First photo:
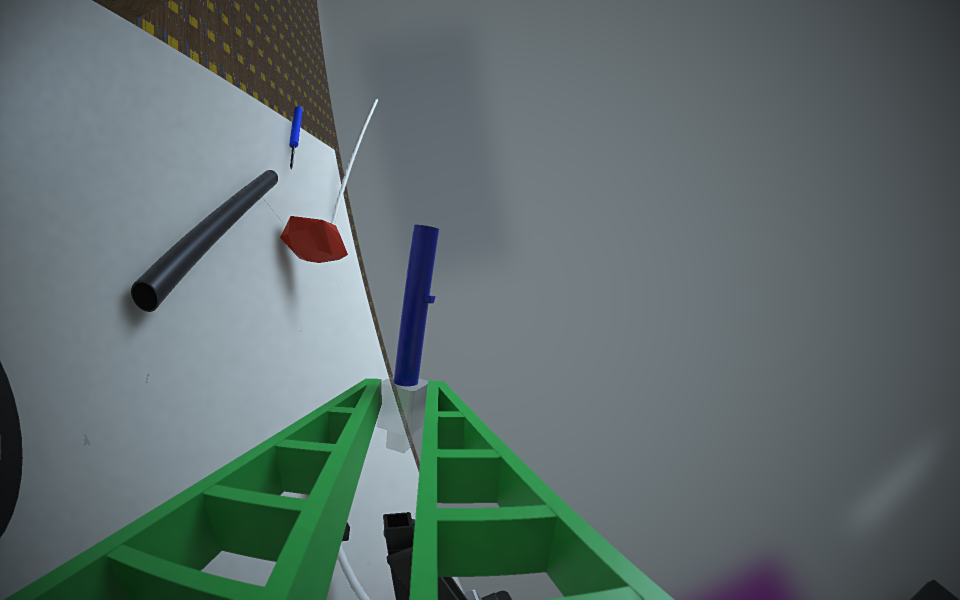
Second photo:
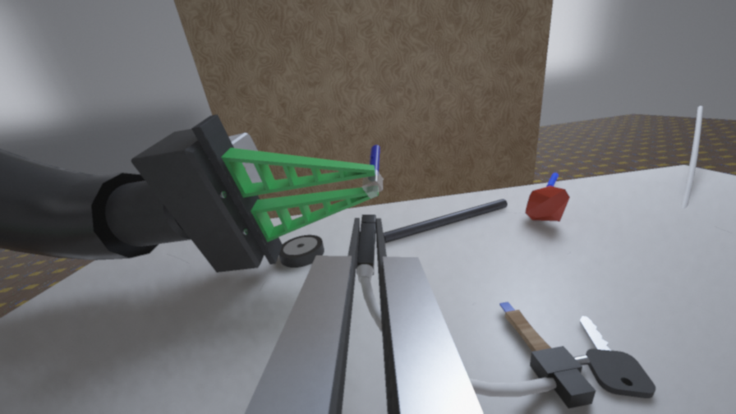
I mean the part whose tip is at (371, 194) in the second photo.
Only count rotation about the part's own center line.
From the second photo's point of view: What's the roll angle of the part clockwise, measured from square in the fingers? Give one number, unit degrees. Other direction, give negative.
-21

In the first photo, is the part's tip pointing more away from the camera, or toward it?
Away

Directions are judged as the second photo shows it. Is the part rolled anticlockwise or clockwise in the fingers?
Anticlockwise
